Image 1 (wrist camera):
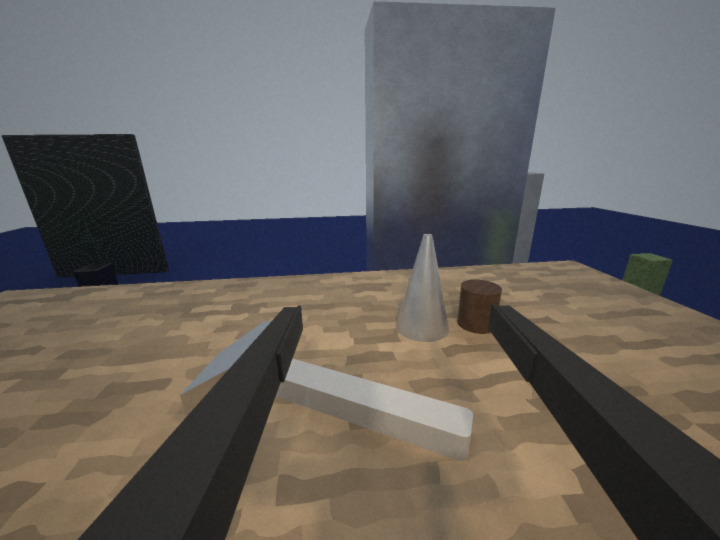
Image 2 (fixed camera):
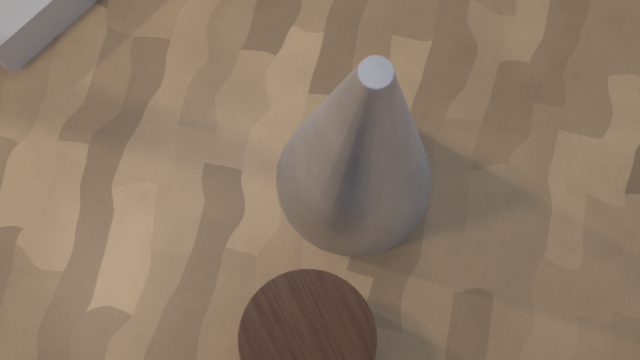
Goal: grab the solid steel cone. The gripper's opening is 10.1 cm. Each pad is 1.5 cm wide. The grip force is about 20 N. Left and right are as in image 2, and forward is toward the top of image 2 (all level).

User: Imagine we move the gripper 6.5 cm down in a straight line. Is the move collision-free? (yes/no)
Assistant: yes
